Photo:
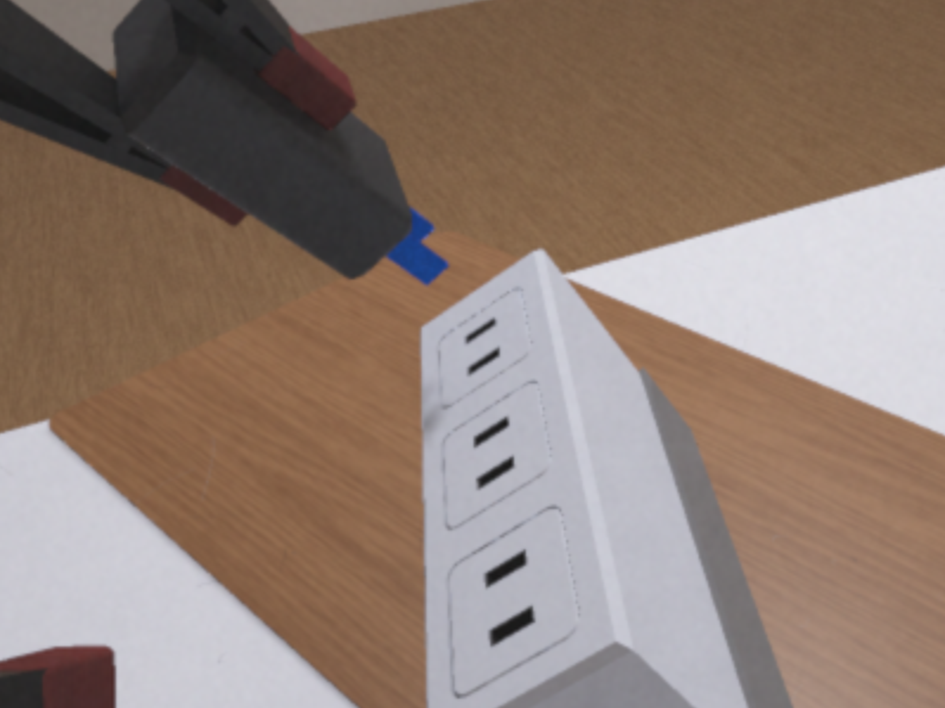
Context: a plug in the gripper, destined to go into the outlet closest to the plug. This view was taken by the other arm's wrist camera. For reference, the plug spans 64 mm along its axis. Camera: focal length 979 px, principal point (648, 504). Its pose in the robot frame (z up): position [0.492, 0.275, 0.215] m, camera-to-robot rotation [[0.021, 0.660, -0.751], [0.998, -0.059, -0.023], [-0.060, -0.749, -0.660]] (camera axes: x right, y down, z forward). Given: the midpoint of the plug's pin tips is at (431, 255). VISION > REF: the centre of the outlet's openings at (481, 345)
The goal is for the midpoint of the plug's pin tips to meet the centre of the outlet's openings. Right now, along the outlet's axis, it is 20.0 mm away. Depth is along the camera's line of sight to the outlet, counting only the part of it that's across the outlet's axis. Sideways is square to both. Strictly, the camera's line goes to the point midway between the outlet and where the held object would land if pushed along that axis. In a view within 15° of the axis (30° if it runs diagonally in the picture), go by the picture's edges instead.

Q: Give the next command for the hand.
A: Tilt the plug's rear end 11° right and 14° away from the camera, pivoting on its tip. Shift the plug 0.5 cm left and 0.6 cm toward the camera. Then slide it straight in.
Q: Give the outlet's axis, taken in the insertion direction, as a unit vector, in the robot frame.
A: [-0.08, 0.46, -0.88]
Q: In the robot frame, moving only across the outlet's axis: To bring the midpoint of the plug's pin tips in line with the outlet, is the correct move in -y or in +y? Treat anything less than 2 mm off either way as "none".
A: none
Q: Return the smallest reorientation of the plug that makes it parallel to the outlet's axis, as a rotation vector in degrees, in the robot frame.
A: [-4, -15, -8]
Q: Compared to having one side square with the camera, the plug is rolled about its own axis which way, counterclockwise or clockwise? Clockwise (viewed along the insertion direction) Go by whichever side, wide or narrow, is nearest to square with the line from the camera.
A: clockwise
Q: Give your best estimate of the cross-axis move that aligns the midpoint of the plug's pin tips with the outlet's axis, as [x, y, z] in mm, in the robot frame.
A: [7.1, -1.4, -1.3]
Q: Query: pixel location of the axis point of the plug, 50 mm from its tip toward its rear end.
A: (220, 99)
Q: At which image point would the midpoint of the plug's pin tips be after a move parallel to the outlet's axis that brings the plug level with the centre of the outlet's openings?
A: (490, 322)
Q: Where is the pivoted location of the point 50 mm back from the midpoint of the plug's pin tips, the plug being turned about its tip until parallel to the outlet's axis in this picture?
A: (245, 43)
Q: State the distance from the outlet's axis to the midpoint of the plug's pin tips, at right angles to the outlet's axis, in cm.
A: 0.7 cm
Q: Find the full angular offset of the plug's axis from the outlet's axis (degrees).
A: 17°
